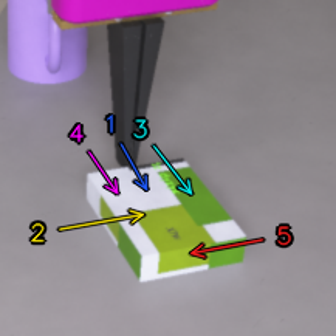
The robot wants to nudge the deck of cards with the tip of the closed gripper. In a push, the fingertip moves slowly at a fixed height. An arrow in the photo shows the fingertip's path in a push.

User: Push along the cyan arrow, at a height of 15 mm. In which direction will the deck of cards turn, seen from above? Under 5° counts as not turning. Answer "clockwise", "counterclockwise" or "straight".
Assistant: clockwise
